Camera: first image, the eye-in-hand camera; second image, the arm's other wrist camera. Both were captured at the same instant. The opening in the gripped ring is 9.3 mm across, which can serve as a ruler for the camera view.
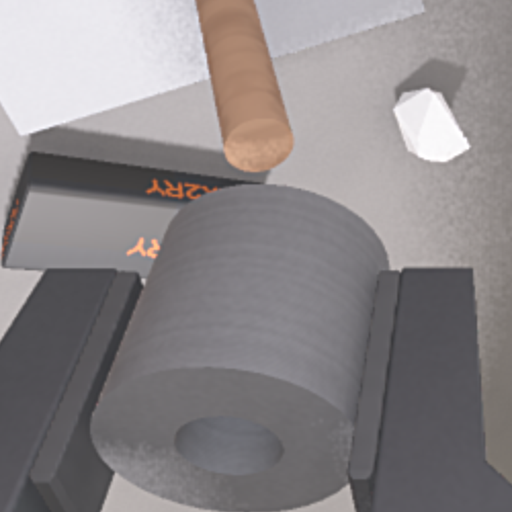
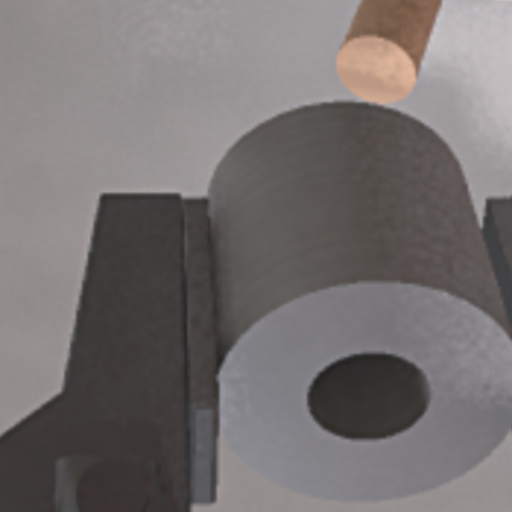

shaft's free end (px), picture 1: (259, 145)
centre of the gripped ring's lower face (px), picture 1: (278, 261)
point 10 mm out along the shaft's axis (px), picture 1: (272, 200)
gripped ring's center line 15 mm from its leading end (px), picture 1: (245, 386)
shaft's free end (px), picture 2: (375, 70)
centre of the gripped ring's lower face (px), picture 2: (335, 204)
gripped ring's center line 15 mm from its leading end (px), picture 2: (358, 335)
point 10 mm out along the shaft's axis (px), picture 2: (352, 131)
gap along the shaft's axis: 19.7 mm
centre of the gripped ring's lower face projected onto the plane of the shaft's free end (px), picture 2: (383, 74)
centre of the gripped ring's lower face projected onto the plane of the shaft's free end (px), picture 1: (251, 145)
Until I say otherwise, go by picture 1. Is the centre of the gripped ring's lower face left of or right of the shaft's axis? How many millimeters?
0.9 mm left
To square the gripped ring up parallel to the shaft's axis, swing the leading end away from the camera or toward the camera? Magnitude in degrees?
1 degree away
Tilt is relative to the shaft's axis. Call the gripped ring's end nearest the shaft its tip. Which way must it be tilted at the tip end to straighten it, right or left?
left
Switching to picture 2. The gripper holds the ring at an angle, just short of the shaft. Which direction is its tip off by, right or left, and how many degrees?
Left, 20 degrees
